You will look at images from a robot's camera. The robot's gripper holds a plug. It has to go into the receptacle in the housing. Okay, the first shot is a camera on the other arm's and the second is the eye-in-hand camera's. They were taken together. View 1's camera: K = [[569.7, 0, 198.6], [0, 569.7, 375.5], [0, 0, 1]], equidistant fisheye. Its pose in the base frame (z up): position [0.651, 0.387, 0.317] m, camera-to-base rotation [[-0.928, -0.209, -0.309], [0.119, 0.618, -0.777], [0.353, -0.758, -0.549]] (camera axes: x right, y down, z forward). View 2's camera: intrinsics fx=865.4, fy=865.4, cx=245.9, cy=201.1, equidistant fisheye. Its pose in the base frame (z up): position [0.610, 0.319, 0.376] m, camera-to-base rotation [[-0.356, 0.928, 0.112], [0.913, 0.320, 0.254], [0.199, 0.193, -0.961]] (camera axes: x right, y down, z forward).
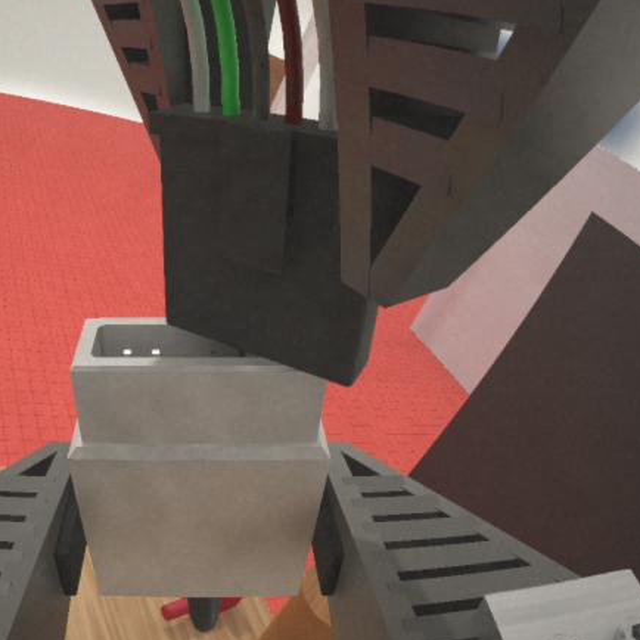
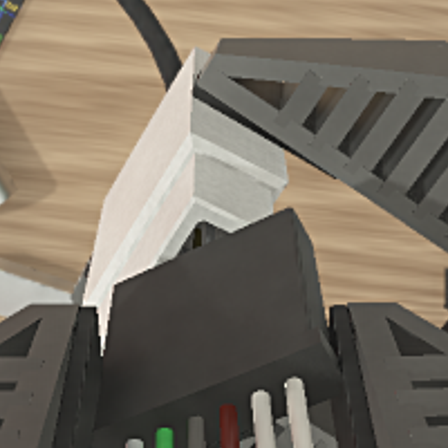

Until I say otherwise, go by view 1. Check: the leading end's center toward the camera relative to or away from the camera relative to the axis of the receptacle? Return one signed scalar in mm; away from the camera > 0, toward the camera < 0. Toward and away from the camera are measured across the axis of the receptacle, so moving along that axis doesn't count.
-0.2
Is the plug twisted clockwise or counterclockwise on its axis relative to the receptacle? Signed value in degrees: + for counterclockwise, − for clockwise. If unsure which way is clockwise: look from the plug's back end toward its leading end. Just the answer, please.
-33
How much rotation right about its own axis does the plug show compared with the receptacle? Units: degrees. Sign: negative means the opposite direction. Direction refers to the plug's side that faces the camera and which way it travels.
-33
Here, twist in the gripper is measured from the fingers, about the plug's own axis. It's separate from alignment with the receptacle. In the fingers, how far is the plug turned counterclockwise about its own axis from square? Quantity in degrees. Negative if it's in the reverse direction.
+28
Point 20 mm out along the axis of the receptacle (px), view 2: (169,438)
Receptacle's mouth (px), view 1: (199,340)
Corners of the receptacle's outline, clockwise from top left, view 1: (98,324), (299,324), (308,357), (89,357)
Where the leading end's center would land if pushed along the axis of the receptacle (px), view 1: (263,343)
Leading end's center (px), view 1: (263,342)
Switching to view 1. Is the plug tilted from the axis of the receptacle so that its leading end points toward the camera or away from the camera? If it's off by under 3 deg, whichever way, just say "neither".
neither
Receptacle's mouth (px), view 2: (176,305)
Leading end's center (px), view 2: (211,264)
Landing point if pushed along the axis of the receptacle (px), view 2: (211,264)
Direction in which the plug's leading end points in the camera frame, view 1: [0.00, 0.80, 0.60]
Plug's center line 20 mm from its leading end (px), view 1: (276,148)
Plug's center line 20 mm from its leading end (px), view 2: (211,396)
